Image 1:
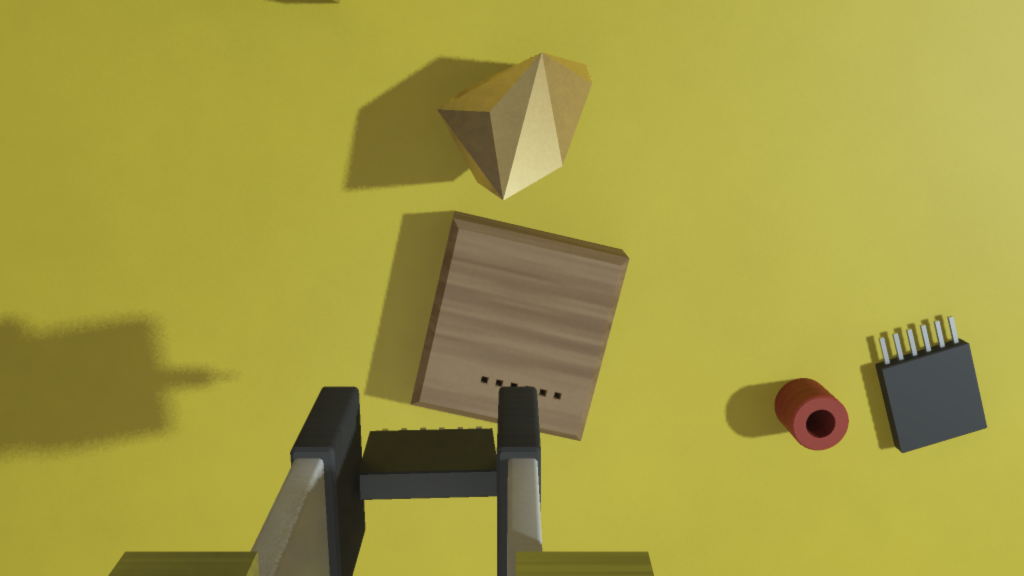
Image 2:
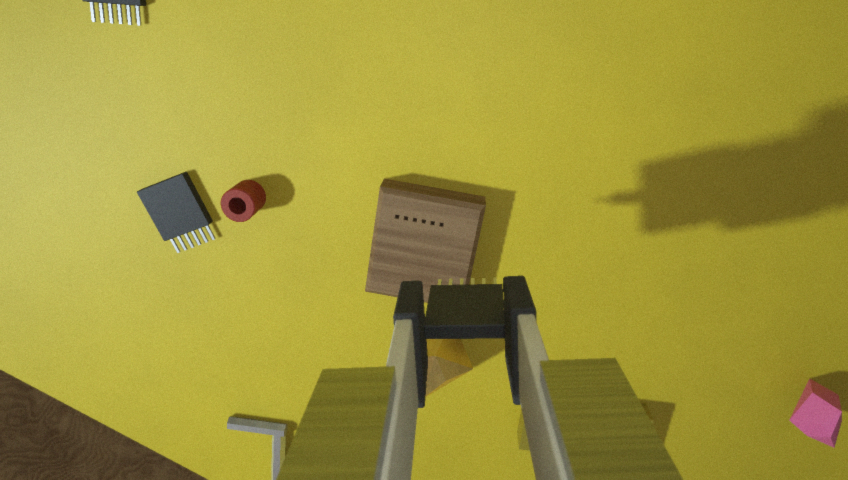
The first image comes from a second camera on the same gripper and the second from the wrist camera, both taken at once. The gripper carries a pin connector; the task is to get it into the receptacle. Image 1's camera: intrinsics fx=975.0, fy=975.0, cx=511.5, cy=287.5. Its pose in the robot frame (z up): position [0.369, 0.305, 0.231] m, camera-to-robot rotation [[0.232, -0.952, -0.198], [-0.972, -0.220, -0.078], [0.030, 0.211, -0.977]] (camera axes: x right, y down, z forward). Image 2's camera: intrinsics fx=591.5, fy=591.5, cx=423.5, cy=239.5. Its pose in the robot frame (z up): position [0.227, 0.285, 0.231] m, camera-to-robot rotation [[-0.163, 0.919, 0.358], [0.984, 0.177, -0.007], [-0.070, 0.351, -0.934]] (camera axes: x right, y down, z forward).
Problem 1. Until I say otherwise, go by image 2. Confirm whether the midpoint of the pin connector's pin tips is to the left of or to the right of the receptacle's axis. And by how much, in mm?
19.1 mm right
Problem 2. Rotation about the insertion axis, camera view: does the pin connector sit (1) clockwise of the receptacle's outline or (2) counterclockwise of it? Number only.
2
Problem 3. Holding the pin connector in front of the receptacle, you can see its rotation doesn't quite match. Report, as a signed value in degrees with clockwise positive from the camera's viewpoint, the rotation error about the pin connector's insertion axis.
-13 degrees
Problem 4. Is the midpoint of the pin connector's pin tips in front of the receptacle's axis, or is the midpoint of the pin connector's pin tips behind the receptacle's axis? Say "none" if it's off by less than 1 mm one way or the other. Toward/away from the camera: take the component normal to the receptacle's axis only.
behind
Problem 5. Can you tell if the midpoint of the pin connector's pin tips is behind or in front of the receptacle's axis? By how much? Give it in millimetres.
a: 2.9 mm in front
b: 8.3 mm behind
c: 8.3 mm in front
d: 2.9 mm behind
d
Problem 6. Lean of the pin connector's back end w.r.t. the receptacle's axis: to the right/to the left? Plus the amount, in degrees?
1° left
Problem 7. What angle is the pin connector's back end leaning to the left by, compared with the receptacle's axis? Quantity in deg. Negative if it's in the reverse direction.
1
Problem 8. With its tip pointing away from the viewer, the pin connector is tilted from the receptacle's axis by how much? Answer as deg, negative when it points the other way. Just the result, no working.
-4
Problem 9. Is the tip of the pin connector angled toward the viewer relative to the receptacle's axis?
yes
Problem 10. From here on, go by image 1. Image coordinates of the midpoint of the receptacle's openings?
(520, 388)
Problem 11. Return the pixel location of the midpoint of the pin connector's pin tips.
(432, 430)
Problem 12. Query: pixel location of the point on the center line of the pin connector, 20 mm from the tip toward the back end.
(430, 464)
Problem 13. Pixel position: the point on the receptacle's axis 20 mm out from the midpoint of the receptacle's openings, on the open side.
(524, 417)
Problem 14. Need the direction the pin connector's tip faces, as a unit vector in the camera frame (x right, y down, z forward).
[-0.06, -0.14, 0.99]
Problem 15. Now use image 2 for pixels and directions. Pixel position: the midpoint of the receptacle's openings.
(419, 220)
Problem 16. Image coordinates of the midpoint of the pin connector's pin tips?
(467, 279)
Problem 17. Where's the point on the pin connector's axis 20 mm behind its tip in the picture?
(465, 312)
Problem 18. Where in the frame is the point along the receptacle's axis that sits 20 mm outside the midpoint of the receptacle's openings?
(415, 238)
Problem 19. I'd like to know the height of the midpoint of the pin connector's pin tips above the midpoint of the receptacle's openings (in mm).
43.4
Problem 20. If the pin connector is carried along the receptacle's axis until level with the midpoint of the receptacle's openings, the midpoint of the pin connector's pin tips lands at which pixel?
(467, 233)
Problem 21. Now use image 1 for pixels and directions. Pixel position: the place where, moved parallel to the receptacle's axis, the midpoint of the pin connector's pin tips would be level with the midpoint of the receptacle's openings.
(441, 363)
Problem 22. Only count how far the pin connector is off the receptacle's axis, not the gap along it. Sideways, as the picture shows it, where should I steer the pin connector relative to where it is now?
Further right
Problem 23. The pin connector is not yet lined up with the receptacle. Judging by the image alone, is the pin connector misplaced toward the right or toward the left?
Toward the left
